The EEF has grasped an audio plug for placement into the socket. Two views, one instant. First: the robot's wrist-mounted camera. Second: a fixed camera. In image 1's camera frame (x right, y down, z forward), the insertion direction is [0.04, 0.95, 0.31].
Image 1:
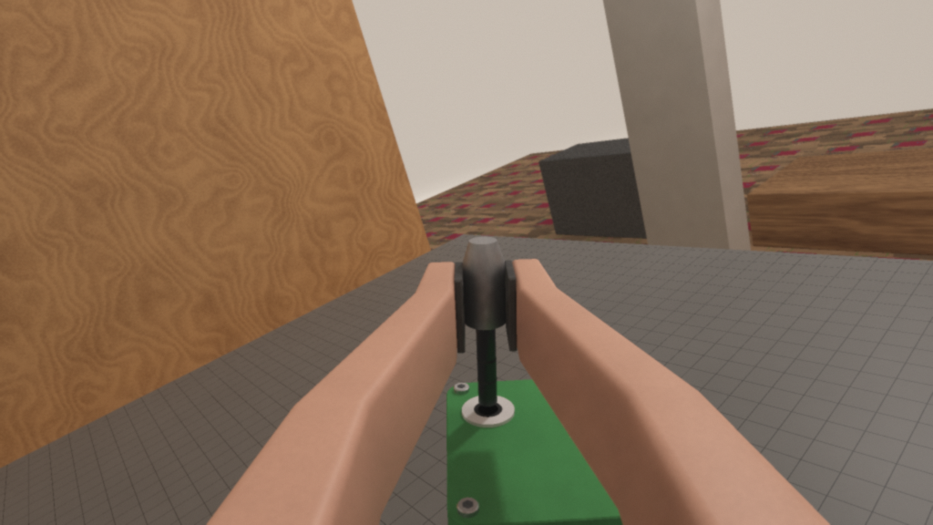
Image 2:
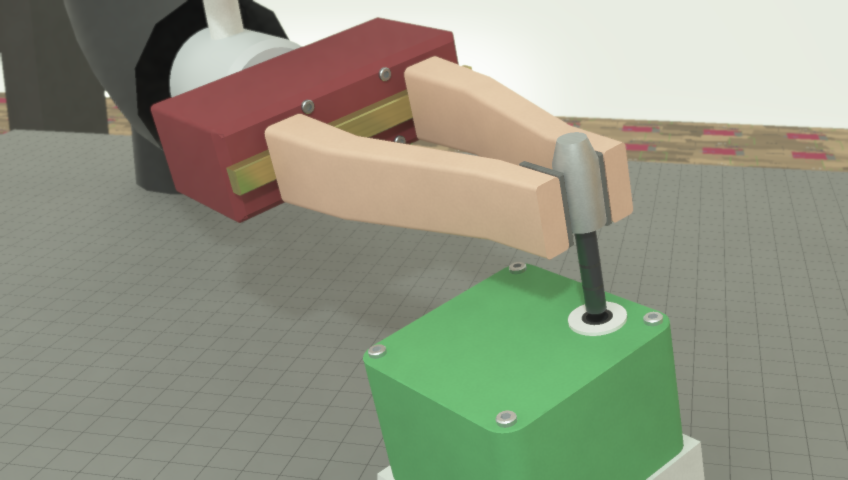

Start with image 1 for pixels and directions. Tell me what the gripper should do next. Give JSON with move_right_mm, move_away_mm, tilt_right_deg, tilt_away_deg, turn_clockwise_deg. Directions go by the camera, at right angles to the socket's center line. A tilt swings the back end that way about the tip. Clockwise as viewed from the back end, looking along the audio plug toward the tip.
{"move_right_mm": 0.0, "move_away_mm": -0.1, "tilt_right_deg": 0, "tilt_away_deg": 0, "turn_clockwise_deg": 0}
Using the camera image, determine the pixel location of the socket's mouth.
(488, 409)
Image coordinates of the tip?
(487, 403)
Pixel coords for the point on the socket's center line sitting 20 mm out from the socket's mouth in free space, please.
(486, 355)
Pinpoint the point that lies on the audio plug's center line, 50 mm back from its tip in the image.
(483, 261)
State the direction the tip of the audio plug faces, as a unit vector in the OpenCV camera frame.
[0.04, 0.95, 0.31]
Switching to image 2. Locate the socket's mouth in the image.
(597, 316)
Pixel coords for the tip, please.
(596, 311)
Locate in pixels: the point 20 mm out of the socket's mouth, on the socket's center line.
(588, 258)
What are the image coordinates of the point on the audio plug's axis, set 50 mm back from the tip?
(574, 160)
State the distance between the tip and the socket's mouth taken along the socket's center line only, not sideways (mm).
2.0 mm
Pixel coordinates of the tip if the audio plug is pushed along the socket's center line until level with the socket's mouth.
(597, 316)
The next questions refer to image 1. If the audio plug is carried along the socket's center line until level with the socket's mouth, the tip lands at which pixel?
(488, 408)
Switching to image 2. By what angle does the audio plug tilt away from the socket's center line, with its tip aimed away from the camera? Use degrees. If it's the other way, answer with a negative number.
0
